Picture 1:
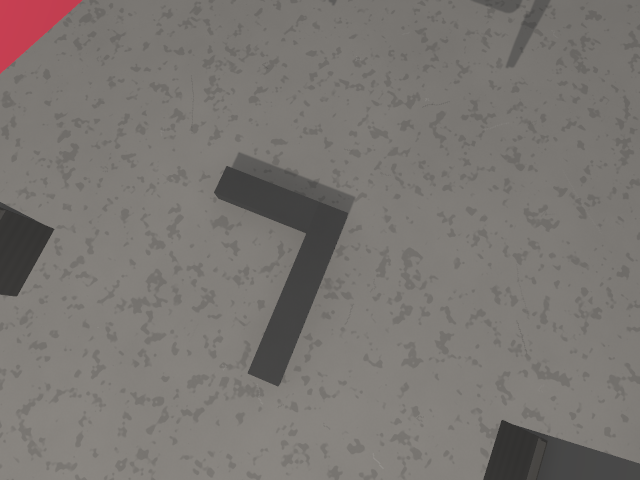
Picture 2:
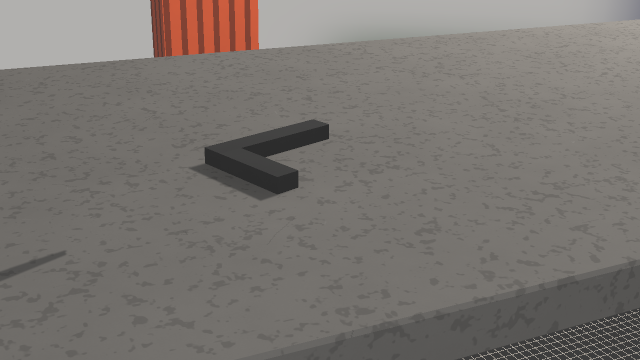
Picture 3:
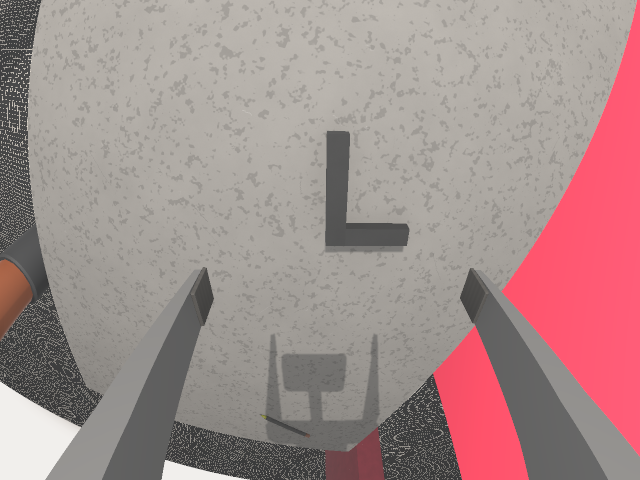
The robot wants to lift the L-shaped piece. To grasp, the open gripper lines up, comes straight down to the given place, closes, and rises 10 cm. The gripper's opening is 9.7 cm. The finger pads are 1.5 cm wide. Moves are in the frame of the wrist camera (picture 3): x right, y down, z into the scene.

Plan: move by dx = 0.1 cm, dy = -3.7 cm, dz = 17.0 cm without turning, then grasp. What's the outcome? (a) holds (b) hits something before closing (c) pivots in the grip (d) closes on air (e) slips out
b
